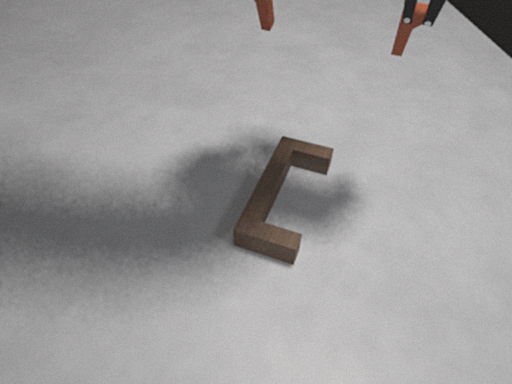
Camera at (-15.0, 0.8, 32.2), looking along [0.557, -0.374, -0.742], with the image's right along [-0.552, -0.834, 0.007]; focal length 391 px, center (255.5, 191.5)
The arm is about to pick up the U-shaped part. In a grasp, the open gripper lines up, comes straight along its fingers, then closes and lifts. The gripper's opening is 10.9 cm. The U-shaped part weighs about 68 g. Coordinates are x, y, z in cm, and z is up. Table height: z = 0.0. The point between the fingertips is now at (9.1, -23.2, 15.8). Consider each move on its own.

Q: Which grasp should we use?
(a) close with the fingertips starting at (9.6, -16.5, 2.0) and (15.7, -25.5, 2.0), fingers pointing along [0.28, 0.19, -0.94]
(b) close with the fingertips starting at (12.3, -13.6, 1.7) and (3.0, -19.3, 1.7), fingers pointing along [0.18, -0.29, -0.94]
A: (b)

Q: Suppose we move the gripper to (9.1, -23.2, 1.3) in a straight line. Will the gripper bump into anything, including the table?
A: No

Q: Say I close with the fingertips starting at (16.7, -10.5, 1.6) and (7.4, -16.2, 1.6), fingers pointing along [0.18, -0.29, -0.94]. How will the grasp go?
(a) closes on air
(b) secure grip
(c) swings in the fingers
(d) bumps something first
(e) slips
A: d

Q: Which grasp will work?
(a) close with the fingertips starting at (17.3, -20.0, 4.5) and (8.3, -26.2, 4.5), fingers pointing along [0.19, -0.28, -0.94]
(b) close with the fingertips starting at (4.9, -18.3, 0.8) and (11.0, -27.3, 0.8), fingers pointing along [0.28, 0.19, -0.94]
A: (b)

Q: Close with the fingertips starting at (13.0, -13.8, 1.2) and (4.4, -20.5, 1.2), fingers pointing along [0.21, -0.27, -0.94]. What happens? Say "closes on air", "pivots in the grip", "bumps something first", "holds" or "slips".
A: holds

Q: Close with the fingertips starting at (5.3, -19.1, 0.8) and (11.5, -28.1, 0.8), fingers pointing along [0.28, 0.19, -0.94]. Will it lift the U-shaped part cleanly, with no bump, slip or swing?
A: Yes

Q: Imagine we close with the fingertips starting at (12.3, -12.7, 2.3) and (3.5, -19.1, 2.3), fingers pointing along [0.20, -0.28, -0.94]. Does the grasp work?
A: Yes.

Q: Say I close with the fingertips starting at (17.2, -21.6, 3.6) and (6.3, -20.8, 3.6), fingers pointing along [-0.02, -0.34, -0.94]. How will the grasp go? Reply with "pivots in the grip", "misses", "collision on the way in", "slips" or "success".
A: misses

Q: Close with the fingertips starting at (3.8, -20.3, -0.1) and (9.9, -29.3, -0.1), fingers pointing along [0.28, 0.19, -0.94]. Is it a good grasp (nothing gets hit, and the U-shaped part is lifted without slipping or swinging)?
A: No.
